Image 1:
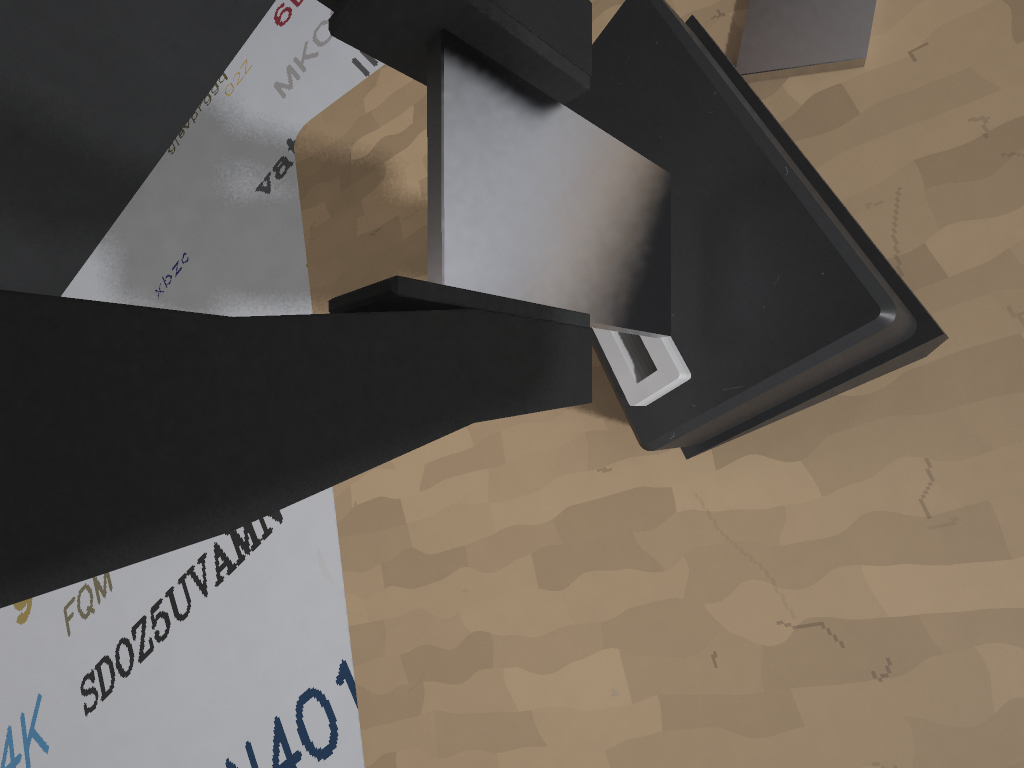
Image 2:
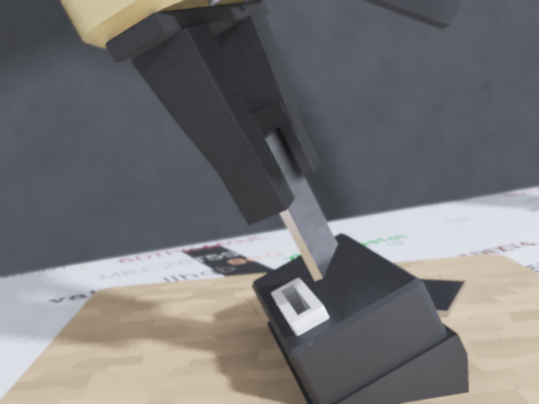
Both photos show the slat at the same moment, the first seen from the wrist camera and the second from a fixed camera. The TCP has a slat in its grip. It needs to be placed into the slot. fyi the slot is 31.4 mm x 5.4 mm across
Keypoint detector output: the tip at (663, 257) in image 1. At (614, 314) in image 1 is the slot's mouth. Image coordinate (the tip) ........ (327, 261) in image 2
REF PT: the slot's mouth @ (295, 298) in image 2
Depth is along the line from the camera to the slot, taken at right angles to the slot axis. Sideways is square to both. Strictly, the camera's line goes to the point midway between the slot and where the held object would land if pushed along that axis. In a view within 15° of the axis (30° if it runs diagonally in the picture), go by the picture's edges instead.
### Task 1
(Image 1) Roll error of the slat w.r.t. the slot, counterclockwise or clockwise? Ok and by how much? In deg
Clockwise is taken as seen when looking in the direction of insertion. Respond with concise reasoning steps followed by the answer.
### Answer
Across its tip, its midline runs from (663, 177) to (663, 337)
Matched to the slot, that would run from (629, 198) to (701, 322)
So it's rolled about 29° clockwise
Answer: 29° clockwise

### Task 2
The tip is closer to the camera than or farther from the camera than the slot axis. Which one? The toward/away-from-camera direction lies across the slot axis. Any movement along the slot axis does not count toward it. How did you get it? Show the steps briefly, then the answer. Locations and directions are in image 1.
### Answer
Image 1: tip at (663, 257), slot at (614, 314)
Image 2: tip at (327, 261), slot at (295, 298)
Let g be the gap along the axis, d the offset away from image 1's camera, and s the offset downward in image 1
s ≈ -12.9 mm
In image 1 it looks -5.9 mm out along the axis: 0.58 g + 0.81 d + 0.08 s = -5.9
In image 2 it looks 6.3 mm out along the axis: 0.94 g + 0.26 d - 0.22 s = 6.3
Solving: g = 6.7 mm, d = -10.8 mm
Answer: closer

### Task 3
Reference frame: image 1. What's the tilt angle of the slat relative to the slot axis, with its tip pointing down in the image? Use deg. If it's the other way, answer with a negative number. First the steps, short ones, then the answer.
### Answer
Tip at (663, 257)
50 mm back along its center line: (438, 168)
If it were straight, that would be at (437, 166)
The difference has a component of 1.3 px down in the image
At about 9.67 px/mm, that's 1.3 / 9.67 = 0.1 mm
Its rear end leans asin(0.1 / 50) = 0° that way
Answer: 0

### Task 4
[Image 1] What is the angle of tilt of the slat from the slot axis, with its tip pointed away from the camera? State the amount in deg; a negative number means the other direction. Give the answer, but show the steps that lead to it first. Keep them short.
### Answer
Tip at (663, 257)
50 mm back along its center line: (438, 168)
If it were straight, that would be at (437, 166)
The difference has a component of 0.9 px closer to the camera
At about 4.87 px/mm, that's 0.9 / 4.87 = 0.2 mm
Its rear end leans asin(0.2 / 50) = 0° that way
Answer: 0

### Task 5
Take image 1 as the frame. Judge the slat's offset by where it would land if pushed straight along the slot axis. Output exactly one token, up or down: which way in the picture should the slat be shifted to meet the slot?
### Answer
down

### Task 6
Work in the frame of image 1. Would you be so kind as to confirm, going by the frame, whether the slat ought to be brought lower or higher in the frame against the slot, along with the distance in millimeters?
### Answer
Lower, 12.9 mm
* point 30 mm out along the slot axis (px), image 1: (514, 292)
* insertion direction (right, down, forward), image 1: [0.73, 0.00, 0.69]
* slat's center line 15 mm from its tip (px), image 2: (309, 226)
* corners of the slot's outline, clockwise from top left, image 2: (280, 290), (292, 284), (311, 307), (297, 315)
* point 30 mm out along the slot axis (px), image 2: (257, 227)
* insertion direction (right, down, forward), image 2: [0.45, 0.87, 0.19]
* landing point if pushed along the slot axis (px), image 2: (335, 277)
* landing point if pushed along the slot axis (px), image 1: (680, 264)
